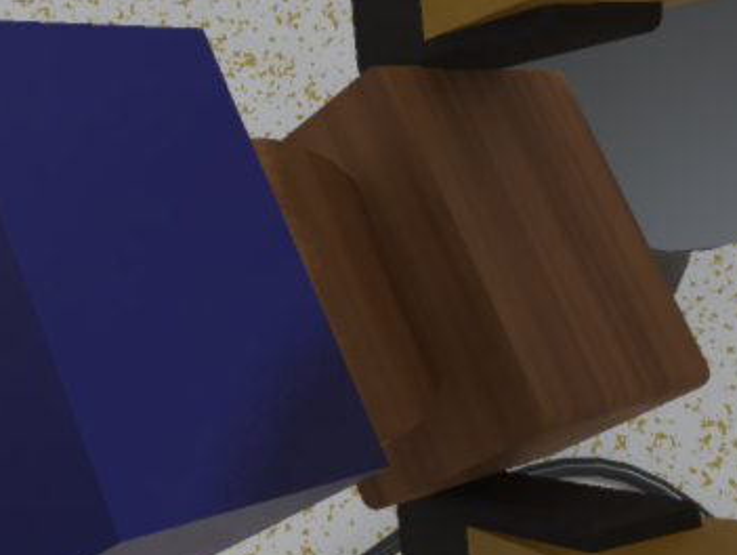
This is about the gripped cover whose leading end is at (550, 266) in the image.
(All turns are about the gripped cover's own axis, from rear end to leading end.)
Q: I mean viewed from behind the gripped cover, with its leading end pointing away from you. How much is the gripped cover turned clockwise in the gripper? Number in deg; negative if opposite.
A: -24
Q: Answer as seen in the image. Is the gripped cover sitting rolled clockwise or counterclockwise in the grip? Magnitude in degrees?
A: Counterclockwise, 24 degrees
